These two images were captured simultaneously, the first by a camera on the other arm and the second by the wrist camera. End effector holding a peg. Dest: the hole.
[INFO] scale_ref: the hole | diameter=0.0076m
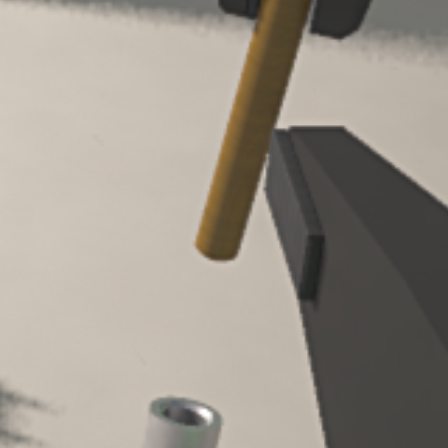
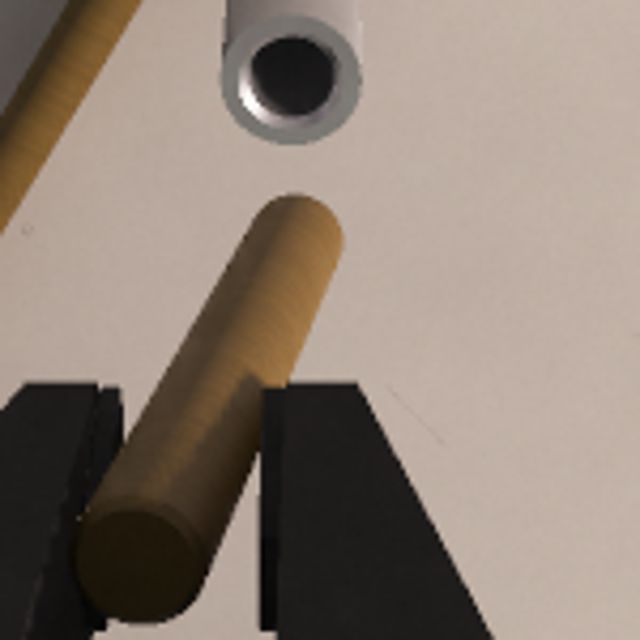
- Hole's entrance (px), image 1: (186, 413)
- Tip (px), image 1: (215, 250)
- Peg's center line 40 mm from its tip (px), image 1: (277, 32)
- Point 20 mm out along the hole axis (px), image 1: (209, 303)
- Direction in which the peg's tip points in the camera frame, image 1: [-0.14, 0.84, 0.53]
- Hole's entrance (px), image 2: (291, 81)
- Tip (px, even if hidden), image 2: (297, 238)
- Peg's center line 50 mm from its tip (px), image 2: (182, 470)
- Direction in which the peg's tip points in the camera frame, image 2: [0.12, -0.34, 0.93]
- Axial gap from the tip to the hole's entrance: 29.0 mm
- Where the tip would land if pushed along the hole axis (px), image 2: (298, 80)
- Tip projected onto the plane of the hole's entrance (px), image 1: (182, 412)

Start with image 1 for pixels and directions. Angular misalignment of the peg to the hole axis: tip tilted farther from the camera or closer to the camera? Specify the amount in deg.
Farther, 14.3°
